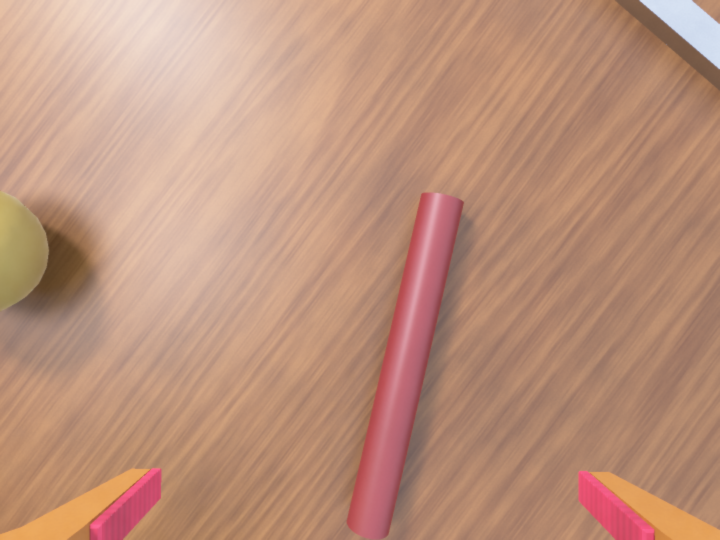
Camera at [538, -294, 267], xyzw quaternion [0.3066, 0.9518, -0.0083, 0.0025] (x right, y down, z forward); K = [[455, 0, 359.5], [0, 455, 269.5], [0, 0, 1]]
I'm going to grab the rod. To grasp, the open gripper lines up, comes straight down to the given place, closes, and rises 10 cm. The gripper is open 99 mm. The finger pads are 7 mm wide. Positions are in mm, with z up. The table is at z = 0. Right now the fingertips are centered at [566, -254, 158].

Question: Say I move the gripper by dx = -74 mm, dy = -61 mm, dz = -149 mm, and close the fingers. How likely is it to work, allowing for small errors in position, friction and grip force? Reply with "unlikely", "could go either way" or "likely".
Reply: could go either way

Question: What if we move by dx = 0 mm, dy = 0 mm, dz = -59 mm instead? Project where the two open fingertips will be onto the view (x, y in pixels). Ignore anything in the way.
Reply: [233, 410] and [502, 411]

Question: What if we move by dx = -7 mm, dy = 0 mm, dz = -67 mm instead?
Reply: [252, 394] and [510, 395]
